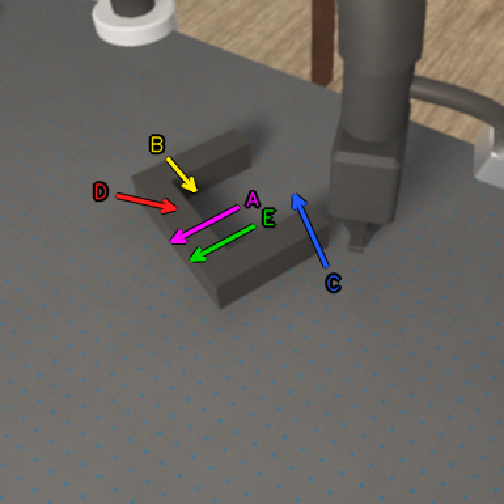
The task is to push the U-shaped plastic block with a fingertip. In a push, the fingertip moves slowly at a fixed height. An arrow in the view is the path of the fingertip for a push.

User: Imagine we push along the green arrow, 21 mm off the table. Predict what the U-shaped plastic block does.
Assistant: It slides, and turns clockwise by about 20° (seen from above).

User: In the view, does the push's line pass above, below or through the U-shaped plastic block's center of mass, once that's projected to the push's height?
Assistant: Below it

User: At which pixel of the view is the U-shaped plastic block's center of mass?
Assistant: [215, 217]

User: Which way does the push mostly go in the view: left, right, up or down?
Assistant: left
